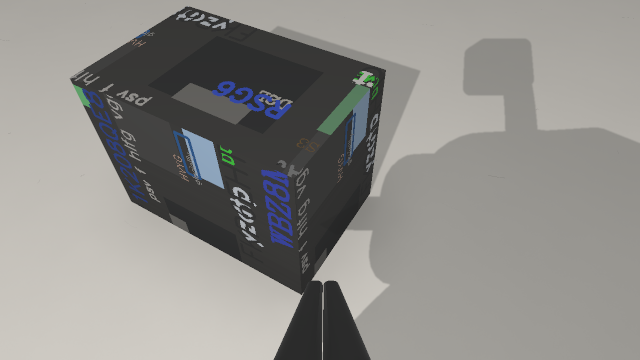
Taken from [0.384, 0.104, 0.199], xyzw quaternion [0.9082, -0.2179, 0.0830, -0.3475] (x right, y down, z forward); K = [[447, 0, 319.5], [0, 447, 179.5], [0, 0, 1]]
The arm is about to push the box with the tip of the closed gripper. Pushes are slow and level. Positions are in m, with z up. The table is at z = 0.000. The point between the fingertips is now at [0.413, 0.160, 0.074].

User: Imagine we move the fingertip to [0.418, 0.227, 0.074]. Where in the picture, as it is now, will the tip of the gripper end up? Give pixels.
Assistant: [256, 154]

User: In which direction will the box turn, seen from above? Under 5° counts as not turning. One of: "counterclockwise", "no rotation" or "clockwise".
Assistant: counterclockwise

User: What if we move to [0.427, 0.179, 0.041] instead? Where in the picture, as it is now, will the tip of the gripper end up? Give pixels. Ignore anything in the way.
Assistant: [332, 285]

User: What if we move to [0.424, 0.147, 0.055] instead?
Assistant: [369, 346]

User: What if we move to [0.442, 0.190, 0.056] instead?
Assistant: [354, 228]
